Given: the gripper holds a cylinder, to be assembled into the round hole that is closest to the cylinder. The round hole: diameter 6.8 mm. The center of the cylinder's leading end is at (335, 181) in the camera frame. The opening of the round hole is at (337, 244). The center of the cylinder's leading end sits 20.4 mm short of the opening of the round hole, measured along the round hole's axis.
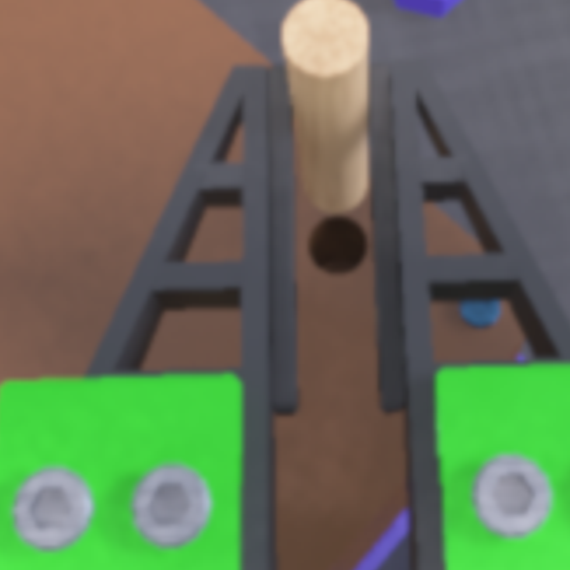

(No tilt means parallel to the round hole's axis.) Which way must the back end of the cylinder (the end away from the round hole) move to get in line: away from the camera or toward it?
Away from the camera
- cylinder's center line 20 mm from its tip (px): (331, 119)
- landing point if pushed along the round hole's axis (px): (338, 244)
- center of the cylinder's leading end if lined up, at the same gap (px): (334, 181)
